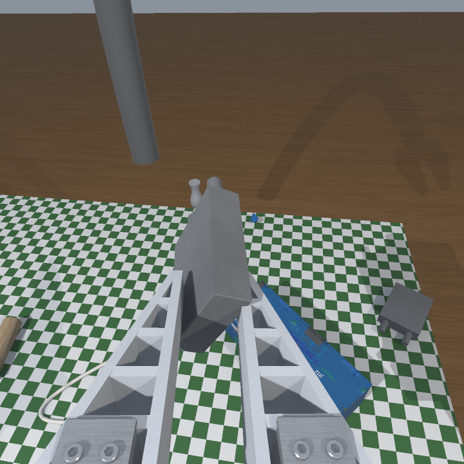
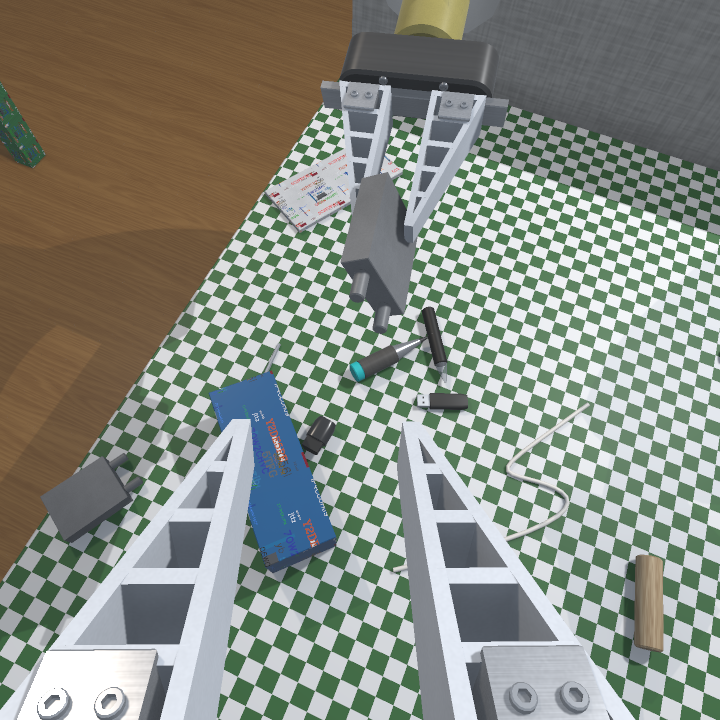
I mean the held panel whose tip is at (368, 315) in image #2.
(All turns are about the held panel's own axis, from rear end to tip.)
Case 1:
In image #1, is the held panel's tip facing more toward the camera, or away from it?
Away
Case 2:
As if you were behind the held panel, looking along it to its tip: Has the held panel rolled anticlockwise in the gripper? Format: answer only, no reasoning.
No
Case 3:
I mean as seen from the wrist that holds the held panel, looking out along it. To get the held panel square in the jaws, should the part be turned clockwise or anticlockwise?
Anticlockwise
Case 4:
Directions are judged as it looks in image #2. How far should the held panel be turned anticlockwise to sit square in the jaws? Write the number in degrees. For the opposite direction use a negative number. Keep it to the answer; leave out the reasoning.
-22.7
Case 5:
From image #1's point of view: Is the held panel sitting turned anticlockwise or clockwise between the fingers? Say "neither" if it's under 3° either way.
Clockwise
